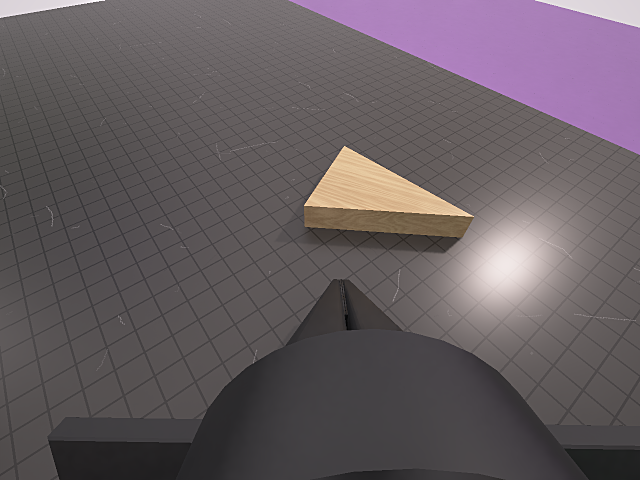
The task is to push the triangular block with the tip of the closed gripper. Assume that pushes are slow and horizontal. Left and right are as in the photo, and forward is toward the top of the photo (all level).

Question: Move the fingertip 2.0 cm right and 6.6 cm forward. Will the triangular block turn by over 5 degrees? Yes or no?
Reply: No

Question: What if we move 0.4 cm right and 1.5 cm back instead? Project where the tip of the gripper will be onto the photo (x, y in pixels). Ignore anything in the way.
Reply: (349, 322)

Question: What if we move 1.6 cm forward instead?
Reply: (339, 266)
